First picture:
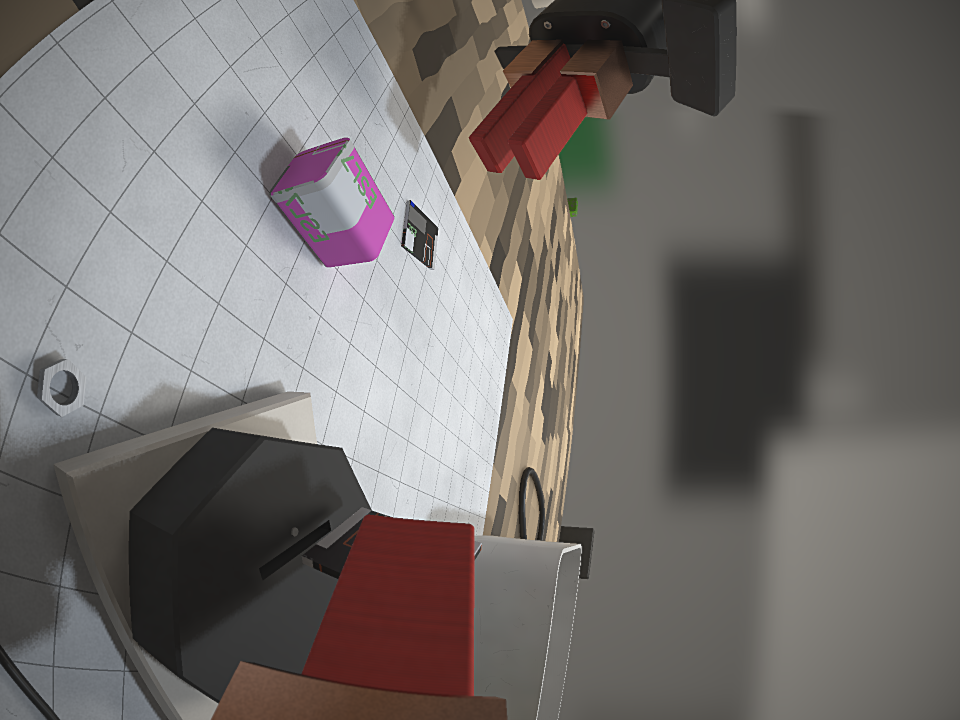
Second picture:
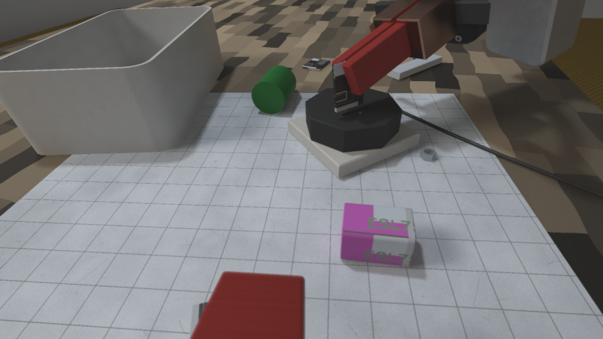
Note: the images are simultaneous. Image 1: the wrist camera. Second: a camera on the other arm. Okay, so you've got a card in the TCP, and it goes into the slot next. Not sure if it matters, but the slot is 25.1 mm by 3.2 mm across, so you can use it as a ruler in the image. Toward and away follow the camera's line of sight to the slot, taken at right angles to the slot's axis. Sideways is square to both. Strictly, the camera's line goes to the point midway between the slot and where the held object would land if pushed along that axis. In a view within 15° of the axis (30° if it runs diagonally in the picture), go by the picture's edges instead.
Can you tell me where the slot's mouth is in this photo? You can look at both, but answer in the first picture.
(298, 548)
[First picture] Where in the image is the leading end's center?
(333, 533)
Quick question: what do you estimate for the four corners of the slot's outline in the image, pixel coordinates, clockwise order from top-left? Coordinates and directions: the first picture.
(258, 568), (329, 519), (331, 530), (262, 580)
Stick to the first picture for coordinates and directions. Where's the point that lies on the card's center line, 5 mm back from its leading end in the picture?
(351, 540)
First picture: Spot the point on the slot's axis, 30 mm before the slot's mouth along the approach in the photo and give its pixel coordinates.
(414, 579)
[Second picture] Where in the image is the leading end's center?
(349, 107)
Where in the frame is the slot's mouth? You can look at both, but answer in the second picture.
(356, 110)
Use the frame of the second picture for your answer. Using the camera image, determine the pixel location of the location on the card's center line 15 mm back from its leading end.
(348, 86)
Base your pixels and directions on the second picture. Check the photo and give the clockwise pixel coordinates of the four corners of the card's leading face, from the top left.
(334, 112), (361, 102), (363, 103), (336, 112)
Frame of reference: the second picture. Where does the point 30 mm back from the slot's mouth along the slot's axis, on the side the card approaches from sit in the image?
(359, 70)
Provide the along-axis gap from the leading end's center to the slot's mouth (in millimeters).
5.1 mm
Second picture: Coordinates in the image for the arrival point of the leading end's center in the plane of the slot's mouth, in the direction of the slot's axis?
(349, 114)
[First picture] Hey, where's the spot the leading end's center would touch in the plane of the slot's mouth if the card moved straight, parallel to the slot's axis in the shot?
(317, 528)
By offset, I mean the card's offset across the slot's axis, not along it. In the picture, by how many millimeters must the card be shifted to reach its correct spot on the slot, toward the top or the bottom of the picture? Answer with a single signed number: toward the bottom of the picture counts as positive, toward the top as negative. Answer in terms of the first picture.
+5.7 mm
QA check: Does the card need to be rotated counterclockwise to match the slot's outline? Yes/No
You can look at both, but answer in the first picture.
No
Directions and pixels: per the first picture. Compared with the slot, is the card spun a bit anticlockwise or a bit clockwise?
anticlockwise
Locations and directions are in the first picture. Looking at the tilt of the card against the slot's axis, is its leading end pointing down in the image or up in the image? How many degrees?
Up, 7°
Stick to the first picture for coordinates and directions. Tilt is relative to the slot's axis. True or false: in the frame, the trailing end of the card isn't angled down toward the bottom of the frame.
False
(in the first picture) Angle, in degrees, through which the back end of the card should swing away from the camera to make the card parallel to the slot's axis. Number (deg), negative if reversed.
-5
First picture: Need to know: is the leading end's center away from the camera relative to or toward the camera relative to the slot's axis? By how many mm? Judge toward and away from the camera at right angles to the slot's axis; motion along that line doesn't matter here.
Away, 5.1 mm
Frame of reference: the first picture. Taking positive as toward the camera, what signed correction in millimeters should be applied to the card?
+5.1 mm
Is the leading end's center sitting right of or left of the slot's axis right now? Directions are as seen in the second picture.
Left
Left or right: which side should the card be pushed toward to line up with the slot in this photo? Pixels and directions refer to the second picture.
right
